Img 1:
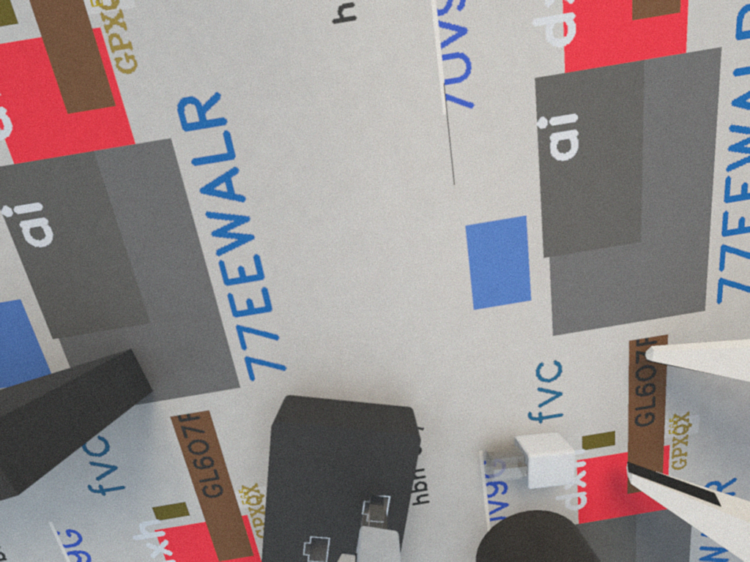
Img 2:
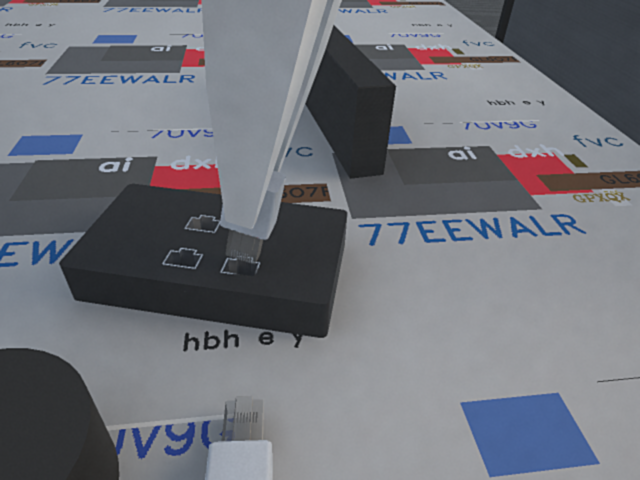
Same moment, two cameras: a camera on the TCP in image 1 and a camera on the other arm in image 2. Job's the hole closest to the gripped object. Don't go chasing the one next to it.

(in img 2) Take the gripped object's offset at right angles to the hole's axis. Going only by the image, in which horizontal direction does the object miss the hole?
Rightward
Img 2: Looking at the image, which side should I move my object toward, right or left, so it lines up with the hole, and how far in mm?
Left, 1 mm
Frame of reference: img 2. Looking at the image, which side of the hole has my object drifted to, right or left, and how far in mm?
Right, 1 mm
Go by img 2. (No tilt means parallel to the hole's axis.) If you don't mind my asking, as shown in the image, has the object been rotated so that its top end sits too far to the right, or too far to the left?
Its top end sits 11.6° too far to the right.
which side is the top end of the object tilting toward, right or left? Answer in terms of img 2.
right
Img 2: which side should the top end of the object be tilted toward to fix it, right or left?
left
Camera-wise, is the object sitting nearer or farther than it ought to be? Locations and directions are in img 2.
farther
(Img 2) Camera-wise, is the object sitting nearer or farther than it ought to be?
farther
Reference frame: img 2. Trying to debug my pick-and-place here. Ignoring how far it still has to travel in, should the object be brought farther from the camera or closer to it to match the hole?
Closer
